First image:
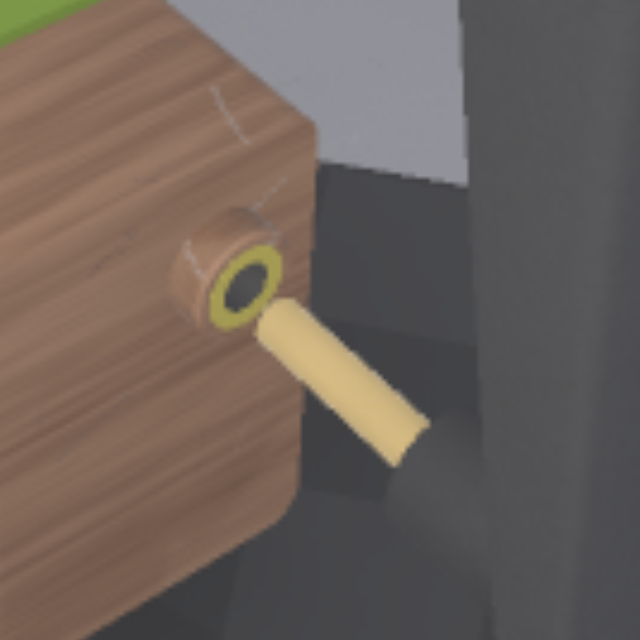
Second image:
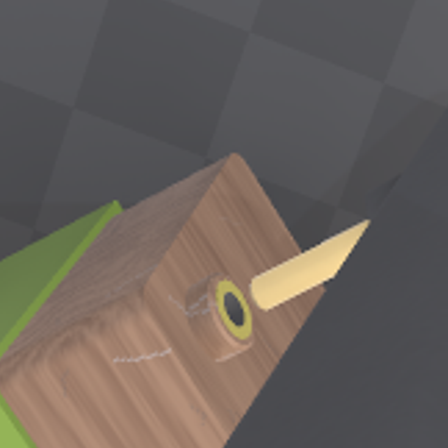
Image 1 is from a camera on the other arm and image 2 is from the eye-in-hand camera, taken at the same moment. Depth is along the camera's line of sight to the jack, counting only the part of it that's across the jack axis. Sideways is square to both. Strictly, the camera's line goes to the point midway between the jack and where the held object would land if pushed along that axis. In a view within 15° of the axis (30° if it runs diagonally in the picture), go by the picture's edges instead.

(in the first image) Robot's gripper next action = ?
It's lined up and straight, so slide it straight in.
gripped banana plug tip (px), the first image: (271, 315)
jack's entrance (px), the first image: (245, 287)
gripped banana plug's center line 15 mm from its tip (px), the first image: (408, 441)
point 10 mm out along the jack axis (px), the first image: (333, 367)
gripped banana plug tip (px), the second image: (256, 296)
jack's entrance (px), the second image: (234, 309)
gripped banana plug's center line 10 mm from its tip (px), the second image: (329, 259)
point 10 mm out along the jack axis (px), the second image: (306, 272)
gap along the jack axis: 3 mm
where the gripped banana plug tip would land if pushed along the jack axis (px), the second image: (235, 307)
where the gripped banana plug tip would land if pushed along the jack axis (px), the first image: (245, 292)
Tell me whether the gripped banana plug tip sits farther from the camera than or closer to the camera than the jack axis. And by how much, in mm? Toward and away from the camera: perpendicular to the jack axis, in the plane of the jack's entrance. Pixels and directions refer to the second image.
0 mm
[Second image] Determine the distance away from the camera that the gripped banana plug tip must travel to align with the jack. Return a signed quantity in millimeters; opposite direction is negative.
0
